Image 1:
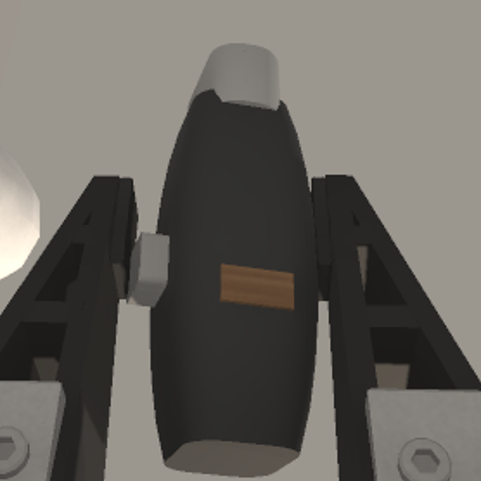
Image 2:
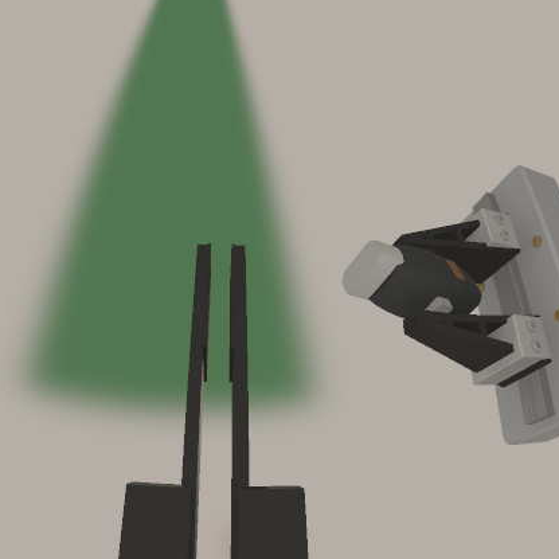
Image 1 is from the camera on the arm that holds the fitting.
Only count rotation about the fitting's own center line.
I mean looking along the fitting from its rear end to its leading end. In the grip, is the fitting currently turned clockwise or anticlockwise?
Clockwise

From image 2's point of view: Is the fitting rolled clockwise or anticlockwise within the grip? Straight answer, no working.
Anticlockwise

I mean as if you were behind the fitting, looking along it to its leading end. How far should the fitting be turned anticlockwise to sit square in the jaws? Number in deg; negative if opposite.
+17

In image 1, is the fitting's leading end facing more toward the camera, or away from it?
Away

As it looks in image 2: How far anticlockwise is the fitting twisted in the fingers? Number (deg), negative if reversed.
+17
